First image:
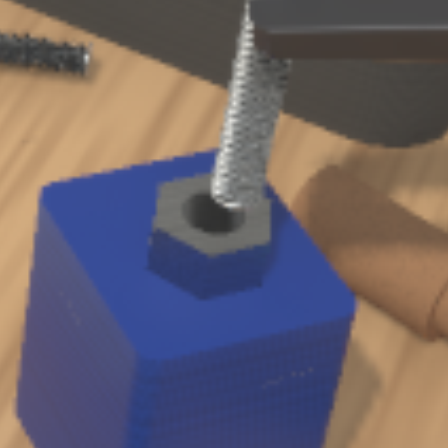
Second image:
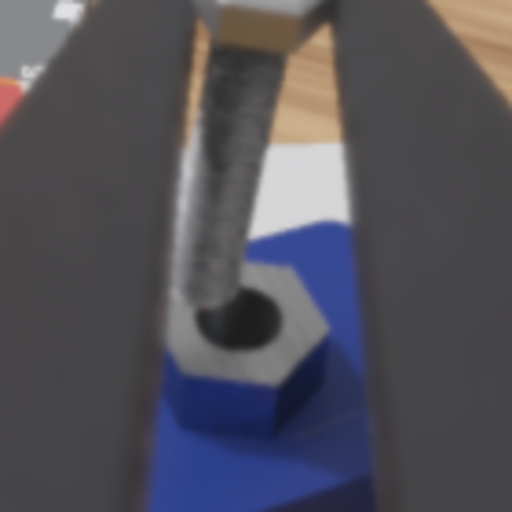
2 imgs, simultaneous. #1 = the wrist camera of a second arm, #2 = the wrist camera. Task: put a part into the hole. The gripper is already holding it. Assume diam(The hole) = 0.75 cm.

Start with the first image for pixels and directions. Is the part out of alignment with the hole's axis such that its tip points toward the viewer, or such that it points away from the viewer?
toward
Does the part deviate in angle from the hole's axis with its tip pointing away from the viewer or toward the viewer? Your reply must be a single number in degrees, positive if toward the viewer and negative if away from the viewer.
6
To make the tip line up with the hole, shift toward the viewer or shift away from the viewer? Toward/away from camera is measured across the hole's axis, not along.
away
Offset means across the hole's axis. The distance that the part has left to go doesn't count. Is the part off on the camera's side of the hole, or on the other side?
the camera's side
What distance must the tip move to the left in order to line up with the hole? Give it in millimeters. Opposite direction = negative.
2
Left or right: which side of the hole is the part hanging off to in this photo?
right
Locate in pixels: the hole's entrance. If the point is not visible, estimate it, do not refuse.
(213, 212)
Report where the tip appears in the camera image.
(235, 195)
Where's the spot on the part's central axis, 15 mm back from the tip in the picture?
(258, 82)
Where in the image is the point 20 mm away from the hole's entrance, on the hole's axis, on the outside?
(238, 74)
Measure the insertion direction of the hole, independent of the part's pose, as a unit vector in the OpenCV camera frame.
[-0.08, 0.80, 0.59]
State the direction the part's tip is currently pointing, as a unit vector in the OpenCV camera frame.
[-0.12, 0.86, 0.50]
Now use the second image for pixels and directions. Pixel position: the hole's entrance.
(239, 318)
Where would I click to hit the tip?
(201, 282)
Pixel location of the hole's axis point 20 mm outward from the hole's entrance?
(251, 132)
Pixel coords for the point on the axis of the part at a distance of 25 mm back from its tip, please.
(250, 42)
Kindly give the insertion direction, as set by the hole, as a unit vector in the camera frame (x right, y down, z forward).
[-0.06, 0.82, 0.58]
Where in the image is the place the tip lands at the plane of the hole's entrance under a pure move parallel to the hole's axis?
(199, 330)
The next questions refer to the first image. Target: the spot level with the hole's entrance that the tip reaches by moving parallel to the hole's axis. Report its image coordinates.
(228, 232)
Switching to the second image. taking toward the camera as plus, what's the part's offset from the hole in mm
+2 mm
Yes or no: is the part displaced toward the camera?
Yes
